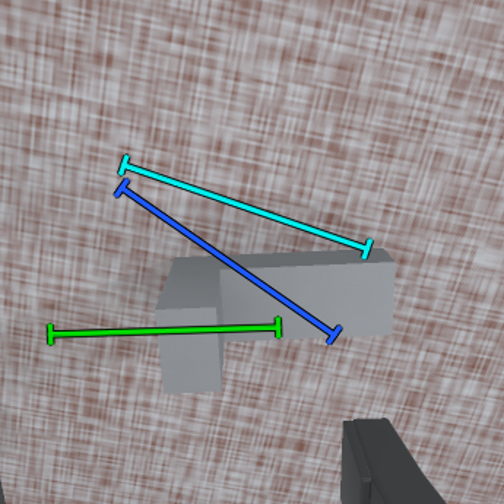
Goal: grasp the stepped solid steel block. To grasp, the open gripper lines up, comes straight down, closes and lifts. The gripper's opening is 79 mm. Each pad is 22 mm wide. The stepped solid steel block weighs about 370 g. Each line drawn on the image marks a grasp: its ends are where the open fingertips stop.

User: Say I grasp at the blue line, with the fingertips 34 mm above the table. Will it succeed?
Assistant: No
